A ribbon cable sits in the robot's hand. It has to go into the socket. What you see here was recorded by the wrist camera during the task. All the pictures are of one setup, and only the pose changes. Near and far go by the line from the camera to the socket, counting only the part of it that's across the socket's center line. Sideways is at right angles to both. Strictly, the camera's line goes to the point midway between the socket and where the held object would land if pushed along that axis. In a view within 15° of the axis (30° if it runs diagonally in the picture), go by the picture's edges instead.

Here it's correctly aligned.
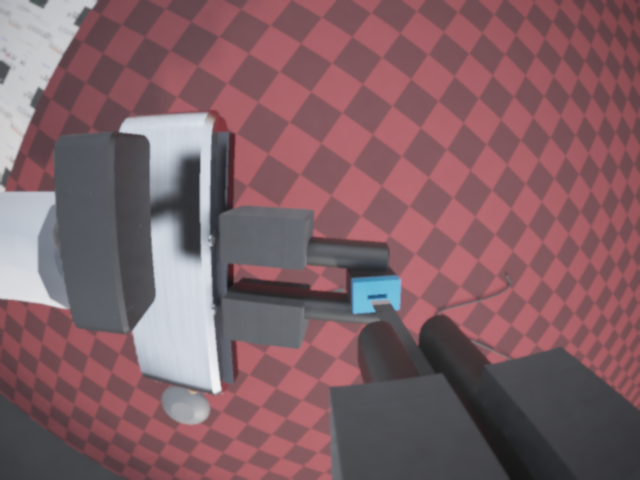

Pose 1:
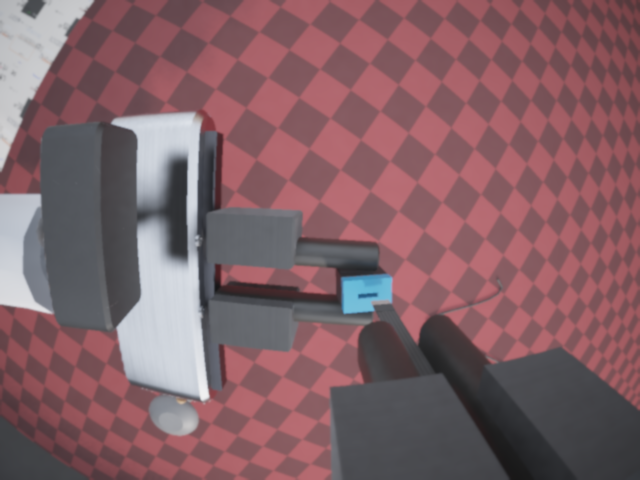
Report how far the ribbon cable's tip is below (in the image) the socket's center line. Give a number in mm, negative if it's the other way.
+2
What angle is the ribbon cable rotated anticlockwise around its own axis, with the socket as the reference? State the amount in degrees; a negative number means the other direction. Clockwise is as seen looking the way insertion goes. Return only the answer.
0

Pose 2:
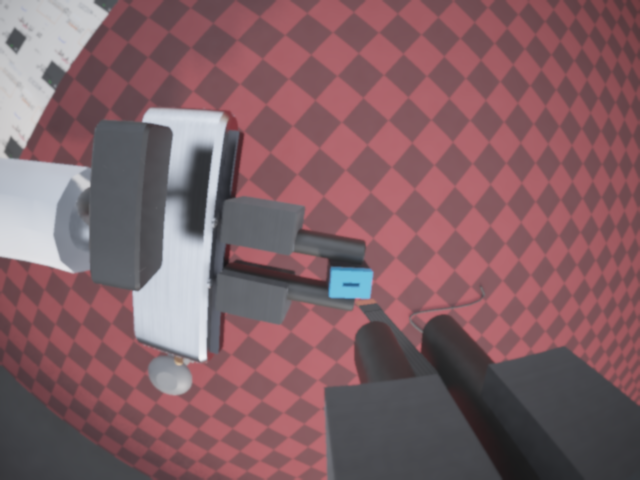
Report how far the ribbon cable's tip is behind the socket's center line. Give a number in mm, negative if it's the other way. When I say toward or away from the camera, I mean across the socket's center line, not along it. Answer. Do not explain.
-3
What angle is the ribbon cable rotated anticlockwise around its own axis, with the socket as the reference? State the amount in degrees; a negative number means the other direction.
+6

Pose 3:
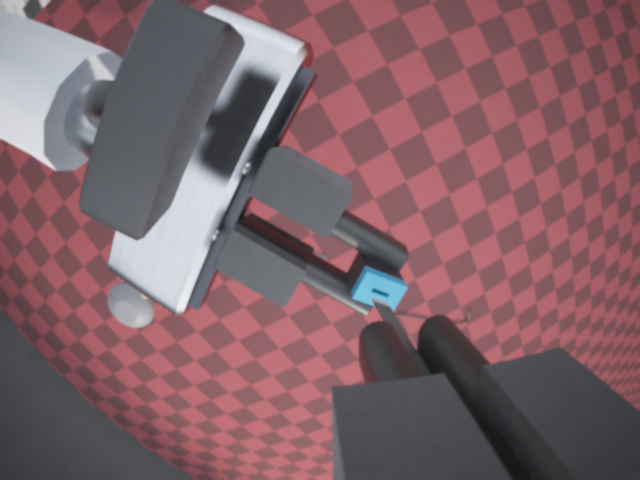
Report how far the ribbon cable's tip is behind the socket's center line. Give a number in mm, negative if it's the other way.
-2
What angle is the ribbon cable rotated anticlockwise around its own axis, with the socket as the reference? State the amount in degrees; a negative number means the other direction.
0

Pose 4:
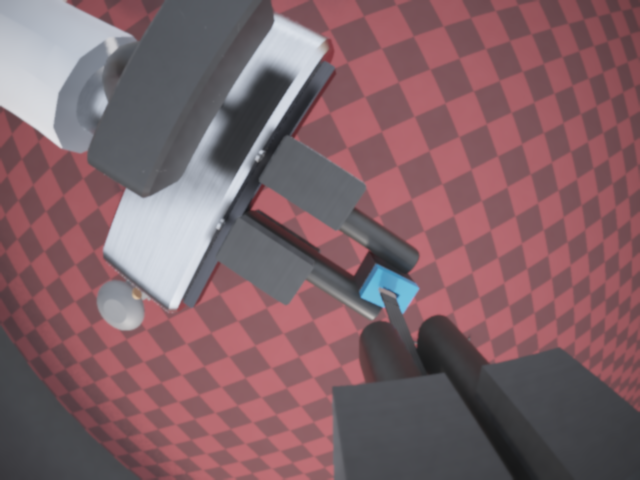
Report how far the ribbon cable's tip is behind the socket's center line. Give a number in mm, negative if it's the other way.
-2
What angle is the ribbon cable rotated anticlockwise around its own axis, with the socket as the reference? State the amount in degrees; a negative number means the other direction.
0
